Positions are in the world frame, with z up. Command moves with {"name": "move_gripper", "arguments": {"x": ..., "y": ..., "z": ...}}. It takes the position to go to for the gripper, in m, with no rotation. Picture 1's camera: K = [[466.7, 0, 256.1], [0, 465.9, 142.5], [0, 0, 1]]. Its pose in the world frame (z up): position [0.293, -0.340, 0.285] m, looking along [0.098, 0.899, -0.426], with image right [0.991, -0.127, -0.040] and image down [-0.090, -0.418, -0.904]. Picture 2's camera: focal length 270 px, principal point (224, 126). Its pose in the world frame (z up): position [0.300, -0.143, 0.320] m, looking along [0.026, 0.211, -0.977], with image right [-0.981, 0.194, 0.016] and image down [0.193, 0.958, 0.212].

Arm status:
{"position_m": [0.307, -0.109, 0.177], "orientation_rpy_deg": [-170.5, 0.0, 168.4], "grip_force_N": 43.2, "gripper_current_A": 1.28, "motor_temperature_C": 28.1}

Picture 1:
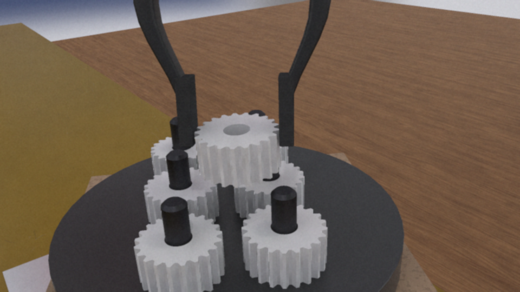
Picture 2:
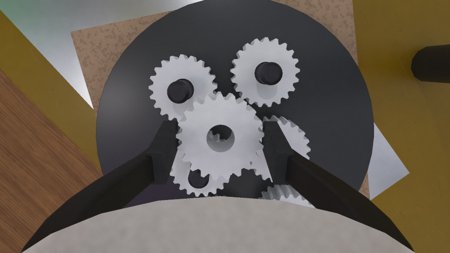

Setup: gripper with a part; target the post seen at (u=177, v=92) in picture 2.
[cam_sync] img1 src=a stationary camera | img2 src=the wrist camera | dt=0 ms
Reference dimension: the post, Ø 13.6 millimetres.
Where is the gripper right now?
[0.307, -0.109, 0.177]

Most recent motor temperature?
28.1 C

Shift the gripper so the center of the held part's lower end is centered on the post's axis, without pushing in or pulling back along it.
{"name": "move_gripper", "arguments": {"x": 0.327, "y": -0.136, "z": 0.177}}

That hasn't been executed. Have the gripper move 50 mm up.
{"name": "move_gripper", "arguments": {"x": 0.307, "y": -0.109, "z": 0.227}}
